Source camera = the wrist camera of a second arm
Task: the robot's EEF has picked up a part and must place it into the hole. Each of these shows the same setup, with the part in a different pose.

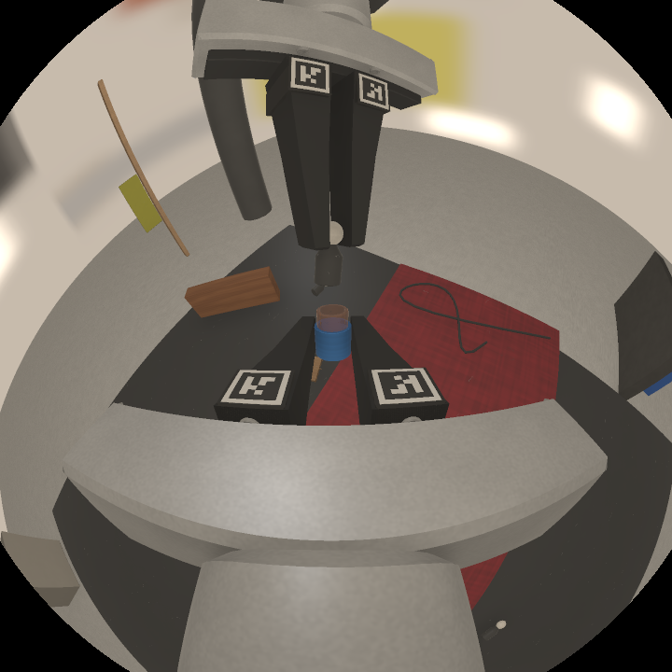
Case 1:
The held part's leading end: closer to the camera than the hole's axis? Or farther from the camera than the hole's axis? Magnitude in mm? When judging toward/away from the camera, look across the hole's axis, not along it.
closer, 3.4 mm
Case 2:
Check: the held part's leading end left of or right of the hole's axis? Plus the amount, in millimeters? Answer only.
left, 1.9 mm
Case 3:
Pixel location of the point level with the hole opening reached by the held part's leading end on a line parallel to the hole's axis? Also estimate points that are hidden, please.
[328, 312]

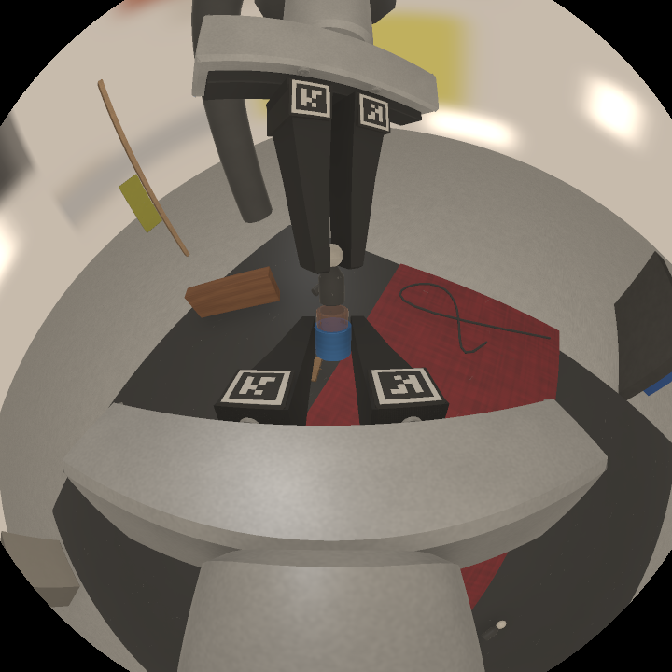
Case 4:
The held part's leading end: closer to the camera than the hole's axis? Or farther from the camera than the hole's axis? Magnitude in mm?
0.0 mm
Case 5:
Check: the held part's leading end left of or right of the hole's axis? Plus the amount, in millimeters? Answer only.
0.0 mm
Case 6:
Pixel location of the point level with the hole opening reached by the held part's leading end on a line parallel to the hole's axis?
[332, 309]

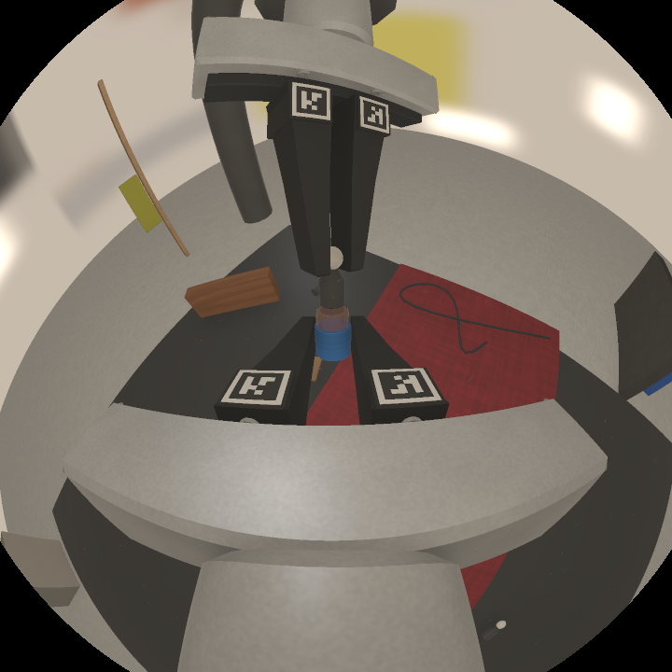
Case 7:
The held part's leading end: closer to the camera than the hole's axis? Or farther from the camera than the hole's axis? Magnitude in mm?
0.0 mm
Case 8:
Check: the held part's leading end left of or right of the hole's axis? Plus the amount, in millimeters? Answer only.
0.0 mm
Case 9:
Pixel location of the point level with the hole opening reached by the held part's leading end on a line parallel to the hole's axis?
[332, 309]

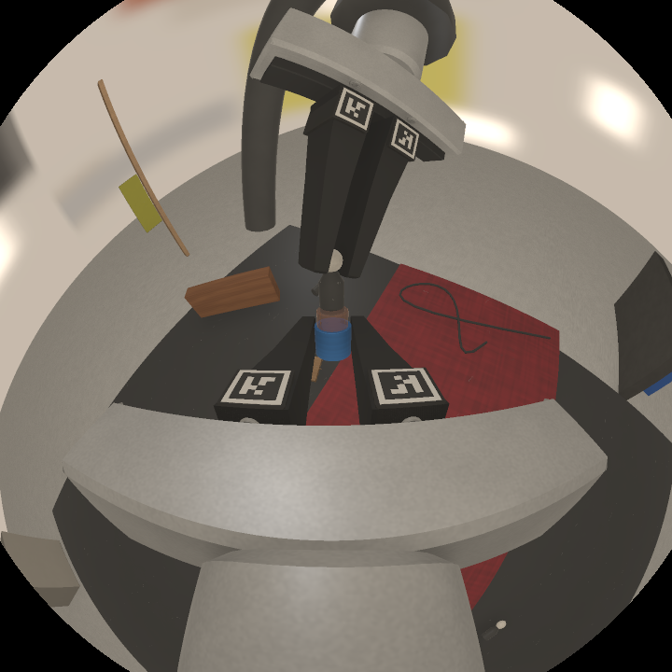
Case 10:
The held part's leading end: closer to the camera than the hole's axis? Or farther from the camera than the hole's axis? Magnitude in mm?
0.0 mm
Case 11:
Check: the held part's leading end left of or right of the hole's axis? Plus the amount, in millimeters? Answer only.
left, 0.1 mm
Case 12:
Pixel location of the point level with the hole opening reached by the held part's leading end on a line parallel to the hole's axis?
[332, 309]

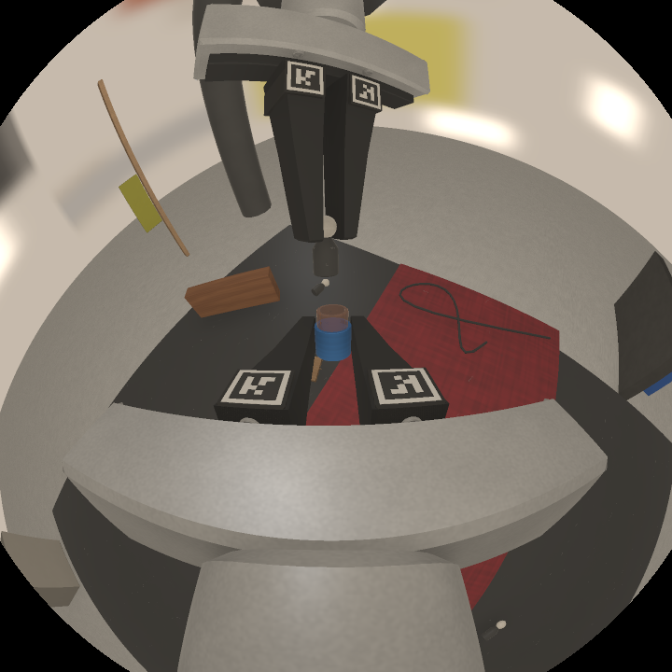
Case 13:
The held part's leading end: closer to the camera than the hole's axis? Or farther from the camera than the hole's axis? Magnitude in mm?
farther, 4.0 mm
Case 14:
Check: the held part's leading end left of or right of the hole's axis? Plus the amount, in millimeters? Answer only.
left, 2.4 mm
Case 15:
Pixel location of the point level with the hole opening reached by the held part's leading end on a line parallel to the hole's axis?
[327, 306]

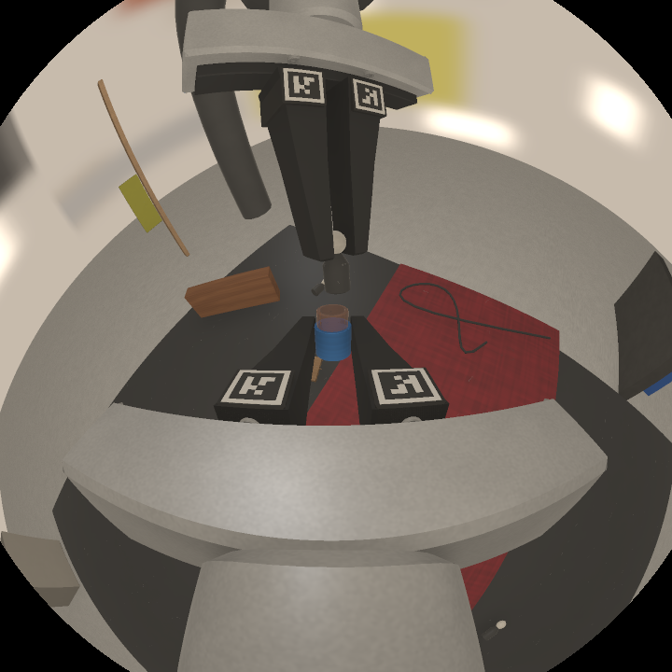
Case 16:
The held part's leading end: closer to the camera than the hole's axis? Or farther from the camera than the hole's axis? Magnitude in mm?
closer, 0.1 mm
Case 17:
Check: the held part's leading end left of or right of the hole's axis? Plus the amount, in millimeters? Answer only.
right, 2.8 mm
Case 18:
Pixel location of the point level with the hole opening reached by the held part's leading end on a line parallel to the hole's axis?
[338, 309]

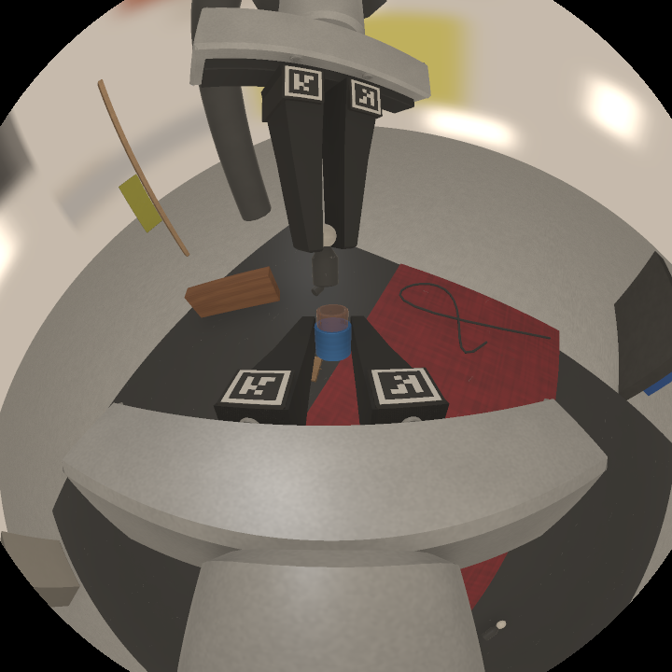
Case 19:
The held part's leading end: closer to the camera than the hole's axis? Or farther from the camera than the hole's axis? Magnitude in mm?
farther, 0.6 mm
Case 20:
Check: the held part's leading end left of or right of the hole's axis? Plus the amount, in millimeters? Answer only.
left, 2.7 mm
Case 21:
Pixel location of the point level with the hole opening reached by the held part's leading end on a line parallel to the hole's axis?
[326, 309]

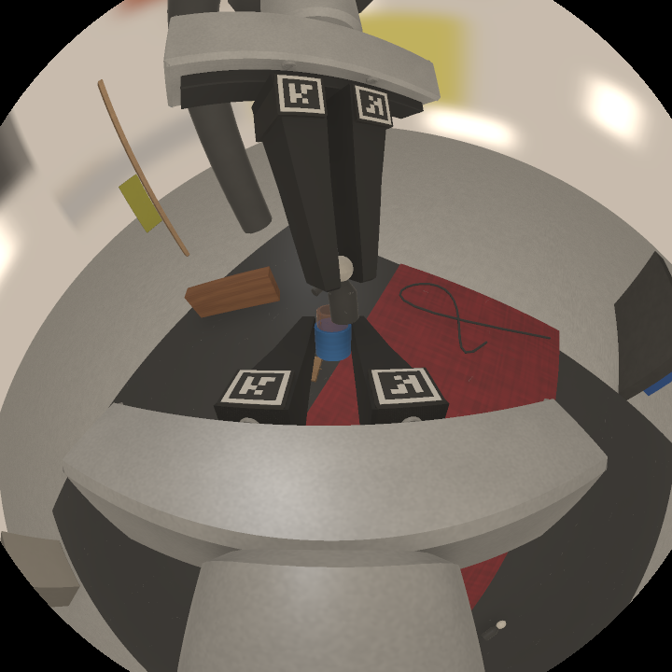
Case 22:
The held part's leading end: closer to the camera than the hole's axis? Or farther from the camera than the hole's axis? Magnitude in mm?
closer, 12.9 mm
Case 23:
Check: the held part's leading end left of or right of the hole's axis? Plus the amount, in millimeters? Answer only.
right, 5.8 mm
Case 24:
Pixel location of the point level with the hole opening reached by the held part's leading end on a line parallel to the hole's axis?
[345, 320]
